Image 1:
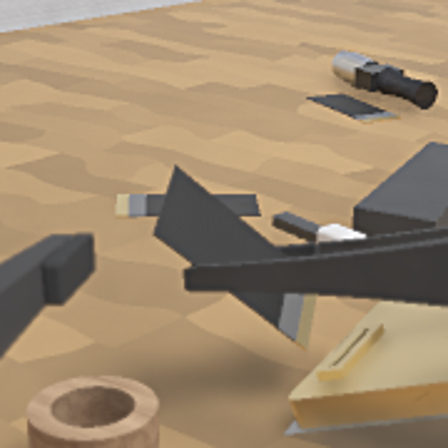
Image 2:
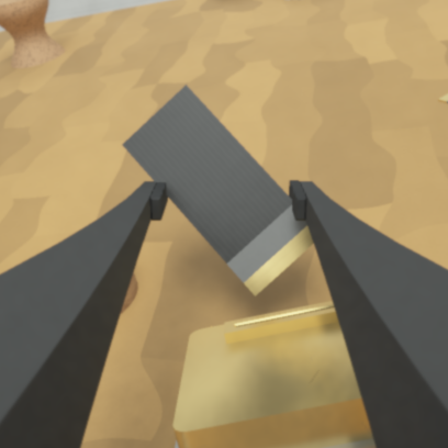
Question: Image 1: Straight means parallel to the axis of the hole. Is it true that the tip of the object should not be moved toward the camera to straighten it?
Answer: No
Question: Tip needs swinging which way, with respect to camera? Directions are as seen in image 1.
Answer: Toward the camera.
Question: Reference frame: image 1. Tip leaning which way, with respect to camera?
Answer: Away from the camera.
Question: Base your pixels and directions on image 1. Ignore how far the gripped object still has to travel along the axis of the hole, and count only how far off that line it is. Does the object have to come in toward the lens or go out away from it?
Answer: in
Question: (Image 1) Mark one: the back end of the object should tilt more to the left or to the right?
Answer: right
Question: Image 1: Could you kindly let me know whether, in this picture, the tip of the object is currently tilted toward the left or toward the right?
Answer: The tip is tilted toward the right.
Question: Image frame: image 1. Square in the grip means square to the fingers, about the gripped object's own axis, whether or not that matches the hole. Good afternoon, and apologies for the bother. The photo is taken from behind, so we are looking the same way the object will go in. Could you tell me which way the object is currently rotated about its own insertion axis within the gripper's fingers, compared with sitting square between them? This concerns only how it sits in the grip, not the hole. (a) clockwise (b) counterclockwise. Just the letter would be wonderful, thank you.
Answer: a
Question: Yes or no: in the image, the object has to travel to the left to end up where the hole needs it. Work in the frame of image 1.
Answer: No
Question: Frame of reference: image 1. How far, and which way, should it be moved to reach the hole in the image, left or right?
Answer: 7 mm right
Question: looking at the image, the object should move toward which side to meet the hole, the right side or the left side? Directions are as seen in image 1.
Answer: the right side
